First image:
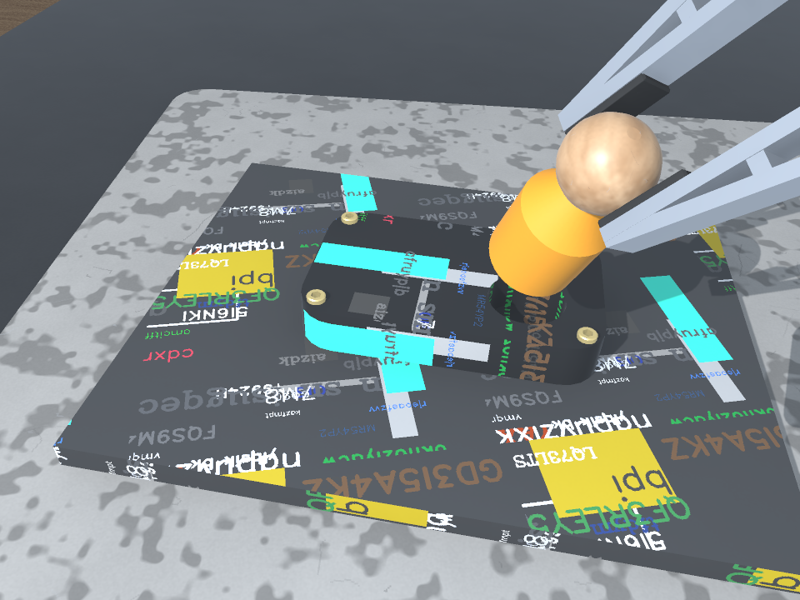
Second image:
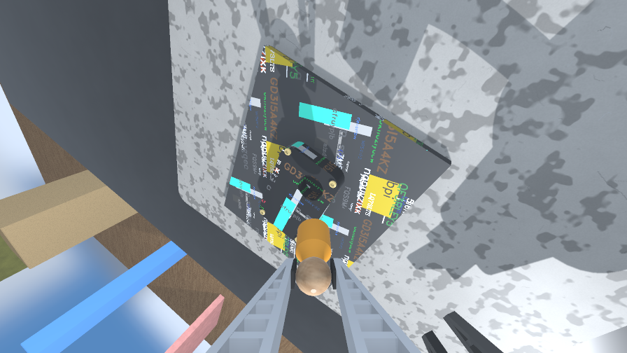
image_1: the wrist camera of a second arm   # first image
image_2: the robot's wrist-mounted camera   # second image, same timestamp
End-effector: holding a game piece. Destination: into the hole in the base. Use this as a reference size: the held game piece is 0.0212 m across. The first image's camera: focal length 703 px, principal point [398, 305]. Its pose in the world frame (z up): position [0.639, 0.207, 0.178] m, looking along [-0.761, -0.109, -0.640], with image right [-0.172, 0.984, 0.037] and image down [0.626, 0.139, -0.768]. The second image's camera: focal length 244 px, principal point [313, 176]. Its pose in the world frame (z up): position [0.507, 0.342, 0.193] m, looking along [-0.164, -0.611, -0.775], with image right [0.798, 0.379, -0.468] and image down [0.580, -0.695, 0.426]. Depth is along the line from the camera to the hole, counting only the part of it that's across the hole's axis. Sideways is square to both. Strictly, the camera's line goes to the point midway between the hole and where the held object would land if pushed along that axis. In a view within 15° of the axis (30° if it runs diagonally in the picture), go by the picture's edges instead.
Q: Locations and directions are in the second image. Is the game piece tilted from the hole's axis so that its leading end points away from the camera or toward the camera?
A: Away
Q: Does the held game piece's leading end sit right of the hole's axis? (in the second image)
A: Yes
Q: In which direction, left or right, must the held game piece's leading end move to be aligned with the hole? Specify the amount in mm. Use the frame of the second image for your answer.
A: 22.2 mm left
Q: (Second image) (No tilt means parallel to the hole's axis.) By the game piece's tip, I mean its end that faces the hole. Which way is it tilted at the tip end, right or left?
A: left
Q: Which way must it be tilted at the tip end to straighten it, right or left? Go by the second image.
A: right
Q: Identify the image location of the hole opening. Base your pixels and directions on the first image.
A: [527, 298]
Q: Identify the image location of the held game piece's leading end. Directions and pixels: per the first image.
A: [531, 256]
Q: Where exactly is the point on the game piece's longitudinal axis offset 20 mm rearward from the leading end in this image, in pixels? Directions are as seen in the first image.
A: [568, 211]
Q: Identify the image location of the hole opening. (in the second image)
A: [310, 188]
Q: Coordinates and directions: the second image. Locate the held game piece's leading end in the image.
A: [313, 231]
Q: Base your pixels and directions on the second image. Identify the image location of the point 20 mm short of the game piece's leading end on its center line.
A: [313, 252]
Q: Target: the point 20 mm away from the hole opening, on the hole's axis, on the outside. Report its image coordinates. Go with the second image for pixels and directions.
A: [296, 201]
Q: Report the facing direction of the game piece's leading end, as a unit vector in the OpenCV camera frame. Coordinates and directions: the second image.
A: [0.00, -0.43, 0.90]
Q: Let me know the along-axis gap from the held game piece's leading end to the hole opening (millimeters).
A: 29.8
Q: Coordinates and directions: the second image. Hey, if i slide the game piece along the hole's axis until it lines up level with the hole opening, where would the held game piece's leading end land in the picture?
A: [331, 207]
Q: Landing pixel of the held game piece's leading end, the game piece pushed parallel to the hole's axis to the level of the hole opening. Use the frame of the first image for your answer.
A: [513, 349]
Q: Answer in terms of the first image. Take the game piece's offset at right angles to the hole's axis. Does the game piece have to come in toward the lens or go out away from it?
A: out
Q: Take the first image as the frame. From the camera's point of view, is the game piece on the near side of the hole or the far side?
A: The near side.
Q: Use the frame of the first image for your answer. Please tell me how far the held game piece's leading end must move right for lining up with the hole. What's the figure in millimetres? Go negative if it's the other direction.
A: 0.9
